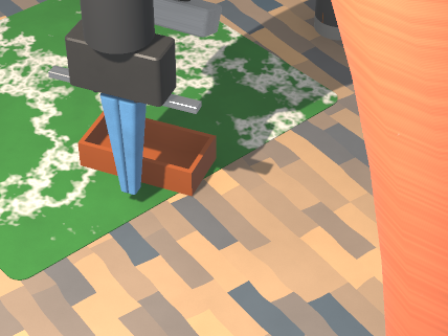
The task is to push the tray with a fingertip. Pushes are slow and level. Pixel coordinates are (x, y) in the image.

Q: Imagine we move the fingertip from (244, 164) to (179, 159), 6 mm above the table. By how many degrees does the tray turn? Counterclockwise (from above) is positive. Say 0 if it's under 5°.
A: 0

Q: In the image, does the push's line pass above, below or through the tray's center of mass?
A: Through it

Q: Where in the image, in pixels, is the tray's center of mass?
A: (147, 153)
